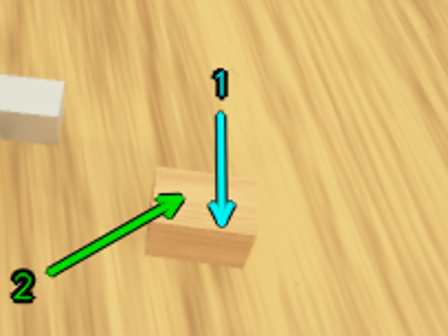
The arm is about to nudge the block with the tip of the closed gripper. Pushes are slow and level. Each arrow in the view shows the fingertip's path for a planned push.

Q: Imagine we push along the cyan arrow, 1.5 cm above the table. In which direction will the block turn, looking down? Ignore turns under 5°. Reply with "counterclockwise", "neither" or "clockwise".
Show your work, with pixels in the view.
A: The push goes from [220, 115] to [221, 222].
In the view, it goes mostly down.
The center of mass is at [200, 217].
The push's line passes right of the center of mass.
Pushing down, right of the center of mass, turns it clockwise.
Answer: clockwise
